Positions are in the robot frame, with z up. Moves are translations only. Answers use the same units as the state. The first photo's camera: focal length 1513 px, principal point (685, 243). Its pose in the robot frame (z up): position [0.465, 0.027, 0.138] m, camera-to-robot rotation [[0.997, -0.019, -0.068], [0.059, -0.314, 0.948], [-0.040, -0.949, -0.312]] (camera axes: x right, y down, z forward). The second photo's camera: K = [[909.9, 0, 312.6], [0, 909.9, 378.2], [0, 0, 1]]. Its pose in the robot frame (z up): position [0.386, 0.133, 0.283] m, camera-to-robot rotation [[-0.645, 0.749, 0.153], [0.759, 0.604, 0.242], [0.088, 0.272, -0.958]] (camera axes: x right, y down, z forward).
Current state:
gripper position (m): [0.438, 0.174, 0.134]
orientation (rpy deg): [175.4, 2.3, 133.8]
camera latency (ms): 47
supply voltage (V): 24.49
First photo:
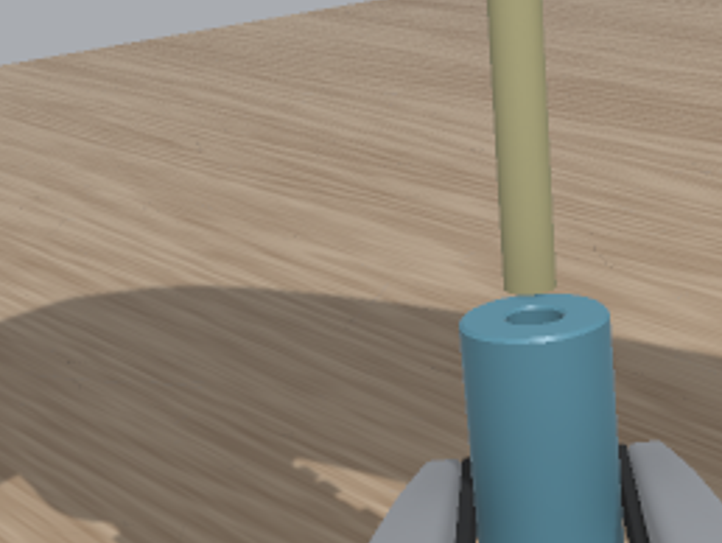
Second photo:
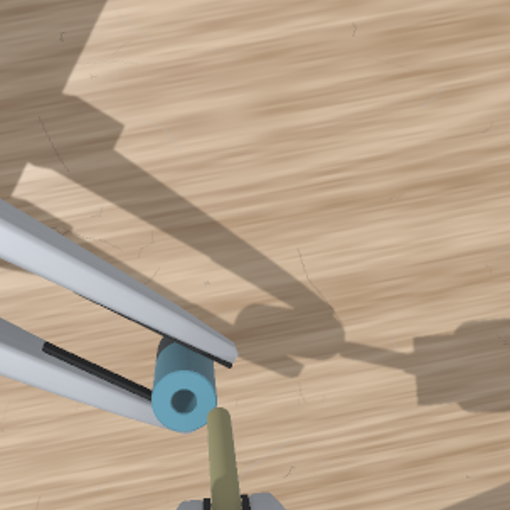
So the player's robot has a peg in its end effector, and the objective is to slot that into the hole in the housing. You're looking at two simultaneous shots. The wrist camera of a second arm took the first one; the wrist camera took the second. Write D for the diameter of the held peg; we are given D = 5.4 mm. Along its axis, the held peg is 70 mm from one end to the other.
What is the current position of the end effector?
[0.438, 0.174, 0.134]
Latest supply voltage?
24.49 V
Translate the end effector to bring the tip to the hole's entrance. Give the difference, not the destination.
[0.002, -0.008, 0.000]
